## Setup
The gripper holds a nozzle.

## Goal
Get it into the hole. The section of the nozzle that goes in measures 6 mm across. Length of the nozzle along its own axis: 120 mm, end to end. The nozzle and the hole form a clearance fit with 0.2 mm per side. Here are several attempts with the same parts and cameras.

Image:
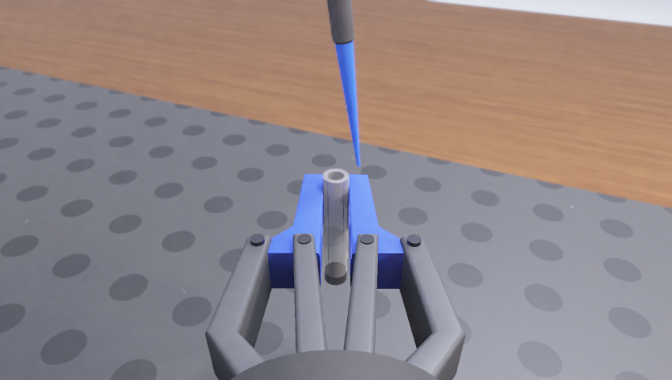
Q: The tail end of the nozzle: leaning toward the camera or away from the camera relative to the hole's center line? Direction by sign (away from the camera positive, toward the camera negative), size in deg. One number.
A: 0
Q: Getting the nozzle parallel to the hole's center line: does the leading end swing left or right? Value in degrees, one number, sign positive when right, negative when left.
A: -8
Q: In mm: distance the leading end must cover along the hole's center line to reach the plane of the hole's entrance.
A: 1 mm

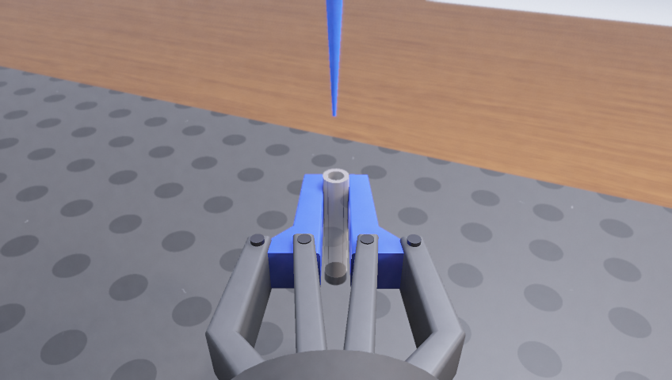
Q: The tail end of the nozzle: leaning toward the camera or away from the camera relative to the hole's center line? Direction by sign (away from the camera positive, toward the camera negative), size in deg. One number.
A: 0
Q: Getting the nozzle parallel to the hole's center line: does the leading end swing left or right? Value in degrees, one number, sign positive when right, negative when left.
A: 0
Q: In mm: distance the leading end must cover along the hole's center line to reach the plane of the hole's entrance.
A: 23 mm
